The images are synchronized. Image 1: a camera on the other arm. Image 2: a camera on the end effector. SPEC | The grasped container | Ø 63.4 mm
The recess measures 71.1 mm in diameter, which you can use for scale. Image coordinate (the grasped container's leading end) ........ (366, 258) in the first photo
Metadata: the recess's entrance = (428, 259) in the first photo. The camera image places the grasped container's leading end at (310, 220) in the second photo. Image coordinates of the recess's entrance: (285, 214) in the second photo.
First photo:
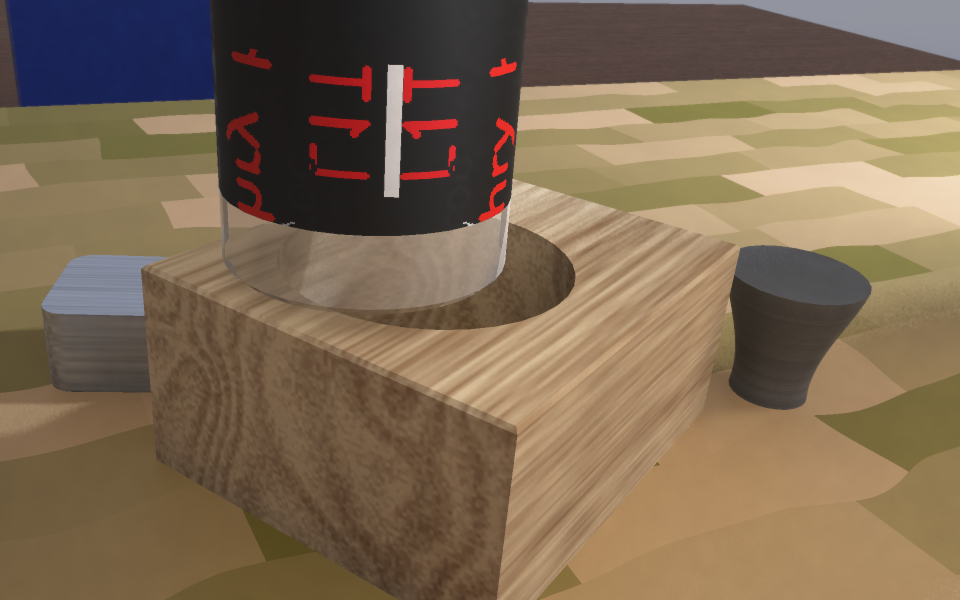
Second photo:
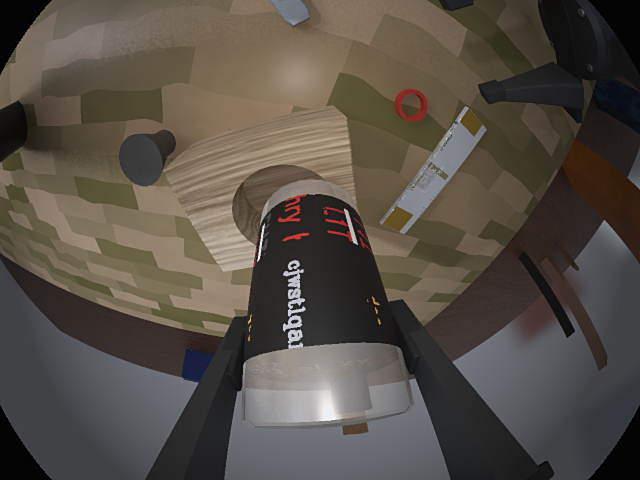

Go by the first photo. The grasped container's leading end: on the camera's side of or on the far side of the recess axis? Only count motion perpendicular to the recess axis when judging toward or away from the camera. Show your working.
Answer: The first photo: leading end at (366, 258), recess at (428, 259)
The second photo: leading end at (310, 220), recess at (285, 214)
Let g be the gap along the axis, d the offset away from the first photo's camera, and s the offset to the right in the first photo
s ≈ -14.4 mm
In the first photo it looks -0.7 mm out along the axis: 0.92 g + 0.4 d + 0.01 s = -0.7
In the second photo it looks 16.6 mm across the axis (right is positive): -0.58 d - 0.81 s = 16.6
Solving: g = 3.1 mm, d = -8.5 mm
Answer: camera's side
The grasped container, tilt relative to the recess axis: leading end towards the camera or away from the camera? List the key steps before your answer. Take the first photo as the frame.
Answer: Leading end at (366, 258)
50 mm back along its center line: (371, 33)
If it were straight, that would be at (374, 35)
The difference has a component of 1.4 px away from the camera
At about 0.94 px/mm, that's 1.4 / 0.94 = 1.5 mm
Its rear end leans asin(1.5 / 50) = 2° that way, so its leading end points towards the camera
Answer: towards
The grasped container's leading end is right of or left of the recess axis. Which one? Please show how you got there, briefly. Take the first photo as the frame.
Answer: Leading end at (366, 258), recess at (428, 259)
Gap along the axis ≈ 3.2 mm
Pushed straight in, it lands at (365, 270)
Its miss has a component of 61.7 px left
Scale that way ≈ 4.27 px/mm
Offset = 61.7 / 4.27 = 14.4 mm
Answer: left
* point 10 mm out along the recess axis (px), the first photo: (431, 220)
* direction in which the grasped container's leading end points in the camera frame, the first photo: [-0.07, 0.91, 0.42]
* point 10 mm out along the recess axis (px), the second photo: (284, 224)
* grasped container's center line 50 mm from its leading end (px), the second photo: (315, 283)
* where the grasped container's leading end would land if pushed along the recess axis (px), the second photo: (309, 217)
